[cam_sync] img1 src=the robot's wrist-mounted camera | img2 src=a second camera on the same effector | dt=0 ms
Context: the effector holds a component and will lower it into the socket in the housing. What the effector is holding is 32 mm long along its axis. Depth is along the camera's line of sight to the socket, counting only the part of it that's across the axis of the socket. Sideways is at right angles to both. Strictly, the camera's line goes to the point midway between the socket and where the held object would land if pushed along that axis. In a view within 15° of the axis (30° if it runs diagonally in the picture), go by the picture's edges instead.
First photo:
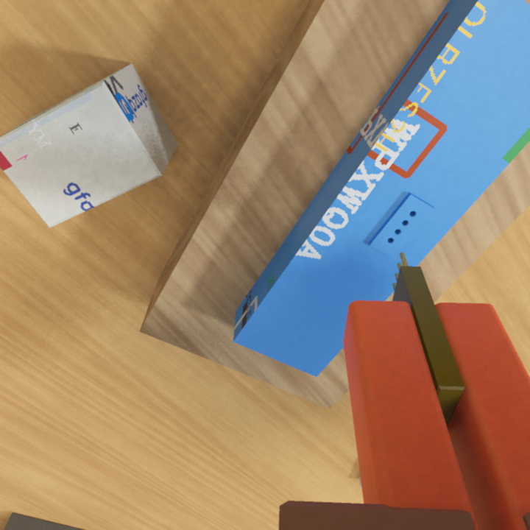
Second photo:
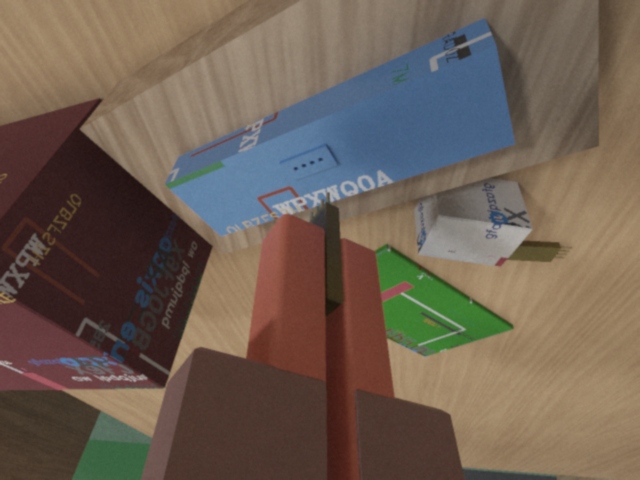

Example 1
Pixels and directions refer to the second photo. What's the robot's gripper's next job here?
Tilt the component's back end 5 degrees left and 5 degrees away from the camera, pivoting on its tip. Roll it 30 degrees clockwise, as seen from its back end. Move the component 4 mm left. Then push it straight in.
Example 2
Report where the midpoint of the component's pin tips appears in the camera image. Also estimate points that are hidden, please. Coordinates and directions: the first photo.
[398, 269]
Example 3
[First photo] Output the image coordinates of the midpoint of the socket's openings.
[401, 227]
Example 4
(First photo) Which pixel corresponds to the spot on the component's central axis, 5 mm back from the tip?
[403, 286]
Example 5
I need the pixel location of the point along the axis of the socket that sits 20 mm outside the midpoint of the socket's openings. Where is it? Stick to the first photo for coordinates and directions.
[429, 278]
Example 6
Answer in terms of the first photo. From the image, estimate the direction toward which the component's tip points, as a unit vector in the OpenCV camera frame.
[0.04, -0.63, 0.78]
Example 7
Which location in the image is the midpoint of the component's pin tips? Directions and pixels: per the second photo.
[319, 203]
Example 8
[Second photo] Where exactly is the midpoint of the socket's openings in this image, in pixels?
[308, 164]
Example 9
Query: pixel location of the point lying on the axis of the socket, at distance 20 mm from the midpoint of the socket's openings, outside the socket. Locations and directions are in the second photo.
[298, 220]
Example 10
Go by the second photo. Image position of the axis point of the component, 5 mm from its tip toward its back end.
[319, 217]
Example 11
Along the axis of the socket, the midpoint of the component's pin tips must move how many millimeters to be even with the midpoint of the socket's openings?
14 mm
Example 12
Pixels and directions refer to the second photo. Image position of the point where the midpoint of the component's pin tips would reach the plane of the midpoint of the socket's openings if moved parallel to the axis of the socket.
[324, 166]
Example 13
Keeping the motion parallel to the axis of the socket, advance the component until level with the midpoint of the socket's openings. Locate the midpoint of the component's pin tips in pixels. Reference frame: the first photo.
[382, 235]
